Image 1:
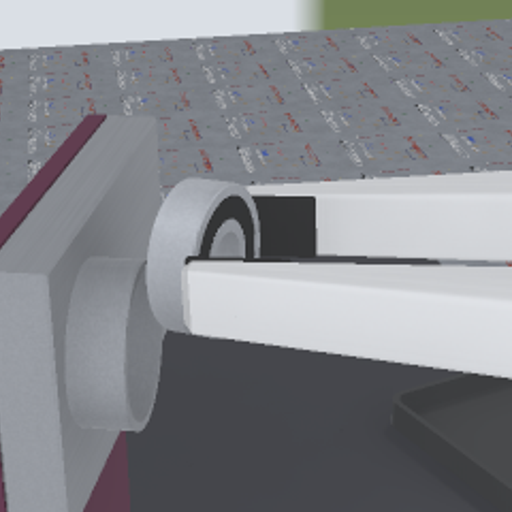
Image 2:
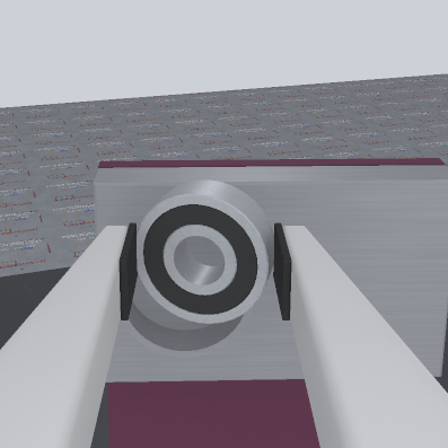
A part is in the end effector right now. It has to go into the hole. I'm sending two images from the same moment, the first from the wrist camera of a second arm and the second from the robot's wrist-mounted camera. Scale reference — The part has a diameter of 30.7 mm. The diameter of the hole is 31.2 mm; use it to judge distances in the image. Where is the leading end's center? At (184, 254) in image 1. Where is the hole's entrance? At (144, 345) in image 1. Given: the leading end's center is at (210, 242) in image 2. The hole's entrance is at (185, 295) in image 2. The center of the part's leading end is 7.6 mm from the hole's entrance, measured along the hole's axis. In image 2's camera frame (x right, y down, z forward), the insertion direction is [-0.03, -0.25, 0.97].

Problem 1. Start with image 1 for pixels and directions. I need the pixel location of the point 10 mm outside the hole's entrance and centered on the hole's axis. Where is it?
(193, 348)
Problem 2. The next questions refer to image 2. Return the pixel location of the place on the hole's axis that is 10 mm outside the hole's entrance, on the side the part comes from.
(185, 317)
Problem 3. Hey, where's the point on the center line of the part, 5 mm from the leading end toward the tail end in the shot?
(204, 251)
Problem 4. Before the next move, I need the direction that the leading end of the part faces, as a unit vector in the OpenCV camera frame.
[0.26, -0.23, 0.94]
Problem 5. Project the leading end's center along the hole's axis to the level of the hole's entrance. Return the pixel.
(209, 229)
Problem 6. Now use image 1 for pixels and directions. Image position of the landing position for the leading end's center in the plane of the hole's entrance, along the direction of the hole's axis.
(146, 252)
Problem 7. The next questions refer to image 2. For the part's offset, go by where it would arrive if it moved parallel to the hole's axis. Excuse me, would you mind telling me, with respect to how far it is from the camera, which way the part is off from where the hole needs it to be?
Too near the camera
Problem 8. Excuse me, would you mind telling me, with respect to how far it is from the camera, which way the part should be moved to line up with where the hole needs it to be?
Farther from the camera
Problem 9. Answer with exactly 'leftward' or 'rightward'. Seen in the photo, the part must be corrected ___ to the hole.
leftward
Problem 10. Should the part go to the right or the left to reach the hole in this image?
The left
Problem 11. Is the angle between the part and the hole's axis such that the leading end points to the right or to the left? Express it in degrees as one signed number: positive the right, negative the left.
17
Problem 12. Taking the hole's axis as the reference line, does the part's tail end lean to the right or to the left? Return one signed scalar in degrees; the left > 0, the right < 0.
17
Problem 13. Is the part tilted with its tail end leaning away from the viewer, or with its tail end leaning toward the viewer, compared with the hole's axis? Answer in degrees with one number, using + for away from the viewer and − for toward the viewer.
-2
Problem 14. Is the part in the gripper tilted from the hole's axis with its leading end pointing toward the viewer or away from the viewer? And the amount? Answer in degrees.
away, 2 degrees
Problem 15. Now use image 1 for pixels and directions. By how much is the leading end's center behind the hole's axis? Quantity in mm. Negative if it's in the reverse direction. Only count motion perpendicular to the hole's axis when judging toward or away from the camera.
-2.4
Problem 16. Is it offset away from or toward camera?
Toward
